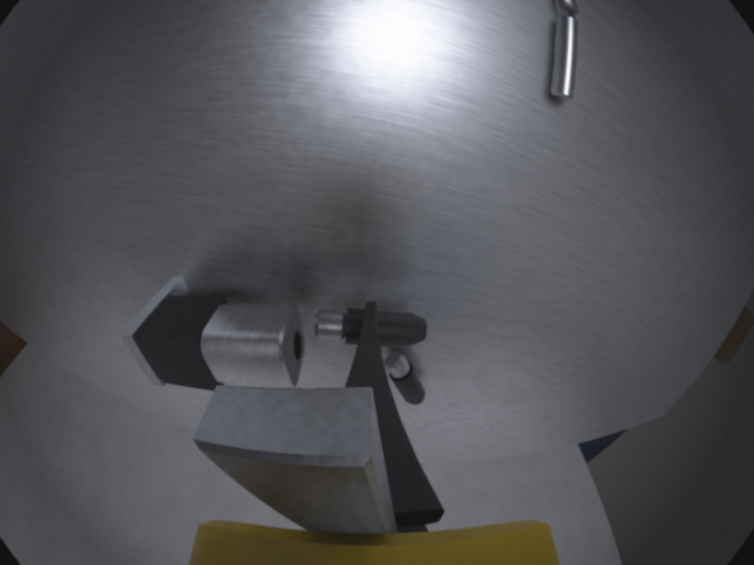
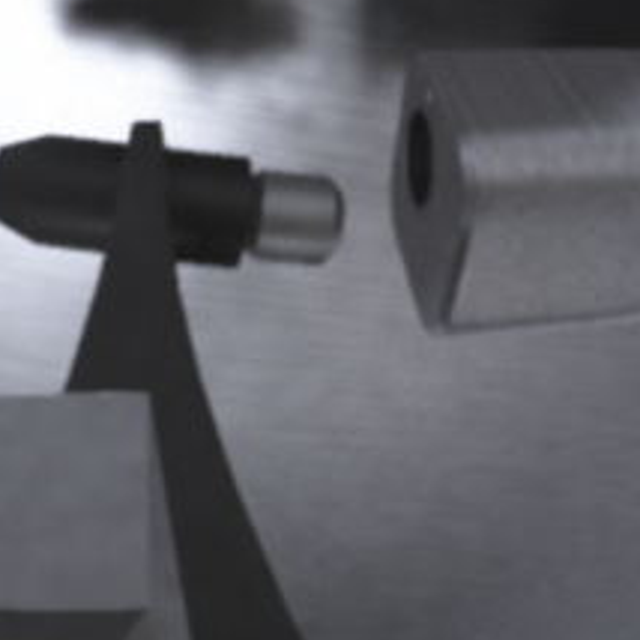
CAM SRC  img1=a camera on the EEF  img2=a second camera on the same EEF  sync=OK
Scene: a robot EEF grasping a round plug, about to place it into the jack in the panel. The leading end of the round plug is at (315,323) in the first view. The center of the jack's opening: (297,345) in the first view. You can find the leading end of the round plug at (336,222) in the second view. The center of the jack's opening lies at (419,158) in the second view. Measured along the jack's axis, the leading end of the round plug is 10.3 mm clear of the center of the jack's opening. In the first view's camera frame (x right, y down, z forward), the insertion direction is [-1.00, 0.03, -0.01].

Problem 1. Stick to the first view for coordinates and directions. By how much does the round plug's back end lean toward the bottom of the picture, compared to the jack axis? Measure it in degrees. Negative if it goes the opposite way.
+4.5
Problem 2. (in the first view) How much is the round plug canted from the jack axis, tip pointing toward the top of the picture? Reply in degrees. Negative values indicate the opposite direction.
+4.5
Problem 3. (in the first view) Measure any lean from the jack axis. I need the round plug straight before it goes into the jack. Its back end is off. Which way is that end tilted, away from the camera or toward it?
Away from the camera.
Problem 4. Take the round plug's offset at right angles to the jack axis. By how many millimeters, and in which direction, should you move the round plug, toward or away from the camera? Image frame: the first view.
7.1 mm away from the camera
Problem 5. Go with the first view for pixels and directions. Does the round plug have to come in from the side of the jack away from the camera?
No
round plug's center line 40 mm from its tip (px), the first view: (403,329)
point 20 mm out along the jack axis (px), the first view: (339,345)
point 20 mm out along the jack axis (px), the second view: (276,161)
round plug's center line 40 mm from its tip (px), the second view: (61,191)
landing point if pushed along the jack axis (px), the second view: (405,220)
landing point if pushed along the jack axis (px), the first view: (293,323)
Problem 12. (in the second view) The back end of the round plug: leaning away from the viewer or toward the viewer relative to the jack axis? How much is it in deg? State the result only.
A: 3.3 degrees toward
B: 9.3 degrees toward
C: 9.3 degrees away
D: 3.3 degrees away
A
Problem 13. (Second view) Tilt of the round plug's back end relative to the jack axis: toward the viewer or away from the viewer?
toward
